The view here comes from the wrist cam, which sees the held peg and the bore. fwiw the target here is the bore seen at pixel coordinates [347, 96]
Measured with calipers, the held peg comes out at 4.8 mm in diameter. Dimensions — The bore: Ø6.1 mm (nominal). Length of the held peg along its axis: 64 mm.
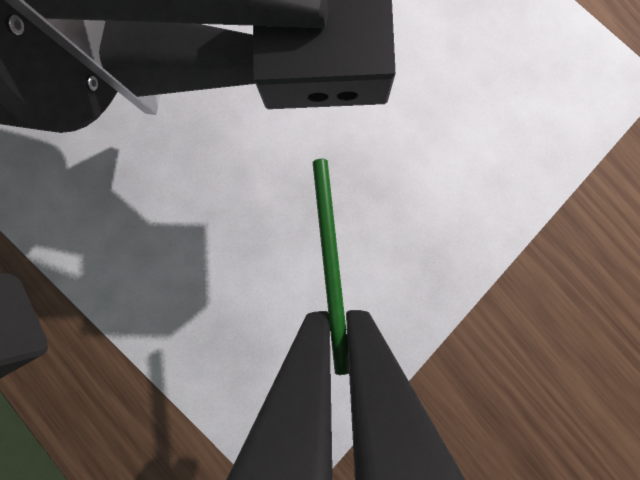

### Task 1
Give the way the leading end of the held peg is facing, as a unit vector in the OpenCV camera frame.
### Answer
[-0.11, -0.99, 0.09]

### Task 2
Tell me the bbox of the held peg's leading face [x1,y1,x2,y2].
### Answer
[312, 158, 327, 162]

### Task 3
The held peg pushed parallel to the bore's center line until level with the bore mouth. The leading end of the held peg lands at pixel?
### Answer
(318,103)

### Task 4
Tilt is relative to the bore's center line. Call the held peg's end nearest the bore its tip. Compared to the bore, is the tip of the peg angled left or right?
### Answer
Left.

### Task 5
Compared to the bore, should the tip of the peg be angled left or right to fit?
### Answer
Right.

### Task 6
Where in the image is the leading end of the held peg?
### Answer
(319,160)

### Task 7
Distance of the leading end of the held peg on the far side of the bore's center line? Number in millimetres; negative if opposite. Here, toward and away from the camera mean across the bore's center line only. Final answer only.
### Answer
+4.6

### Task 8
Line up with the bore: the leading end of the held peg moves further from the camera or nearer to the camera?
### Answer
nearer

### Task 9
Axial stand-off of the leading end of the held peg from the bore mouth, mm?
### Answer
17.9 mm

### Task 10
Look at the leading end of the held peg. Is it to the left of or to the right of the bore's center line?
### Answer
left

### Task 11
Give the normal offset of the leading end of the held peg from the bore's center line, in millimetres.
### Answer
10.0
